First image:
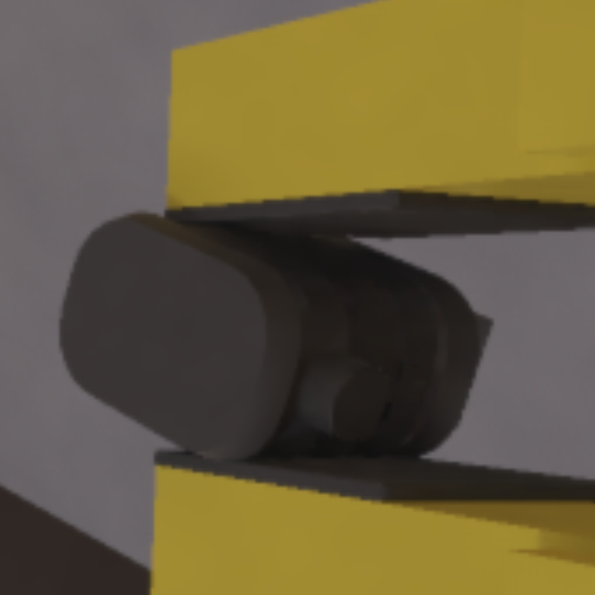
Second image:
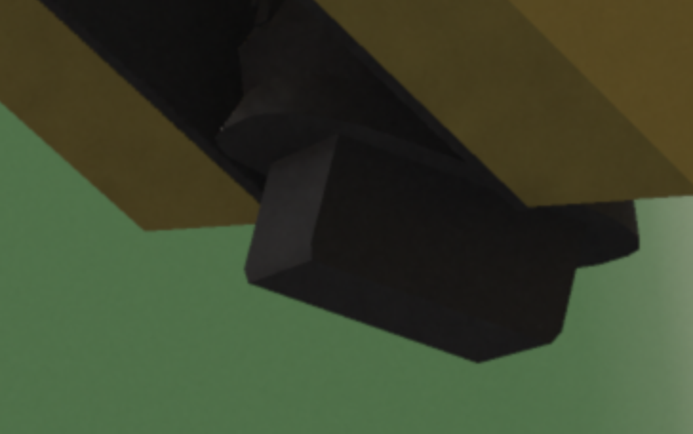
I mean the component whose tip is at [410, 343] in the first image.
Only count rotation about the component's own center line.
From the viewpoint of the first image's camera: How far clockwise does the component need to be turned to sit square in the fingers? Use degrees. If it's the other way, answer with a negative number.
-19

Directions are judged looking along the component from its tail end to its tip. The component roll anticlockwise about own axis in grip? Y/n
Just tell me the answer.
No

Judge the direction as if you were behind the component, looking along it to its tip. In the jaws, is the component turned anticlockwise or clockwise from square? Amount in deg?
Clockwise, 19°

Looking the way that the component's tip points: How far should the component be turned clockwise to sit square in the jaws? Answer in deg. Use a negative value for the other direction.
-19
